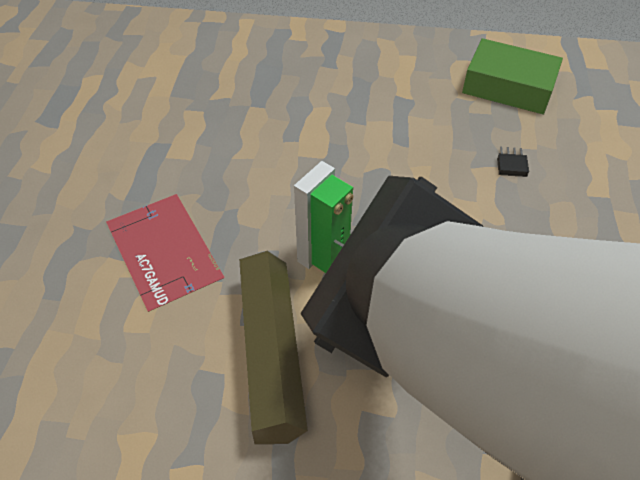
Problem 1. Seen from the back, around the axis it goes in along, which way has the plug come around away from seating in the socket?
Counterclockwise
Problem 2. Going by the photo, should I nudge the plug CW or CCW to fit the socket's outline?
Nudge it 31.3° CW.
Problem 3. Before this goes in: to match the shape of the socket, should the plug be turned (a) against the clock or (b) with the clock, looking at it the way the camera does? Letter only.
b
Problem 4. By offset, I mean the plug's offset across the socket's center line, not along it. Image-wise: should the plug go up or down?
Up
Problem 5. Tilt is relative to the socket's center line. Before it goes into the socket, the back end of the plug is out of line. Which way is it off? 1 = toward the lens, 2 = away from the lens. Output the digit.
1
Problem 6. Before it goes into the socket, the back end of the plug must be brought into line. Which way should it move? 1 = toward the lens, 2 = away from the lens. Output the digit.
2
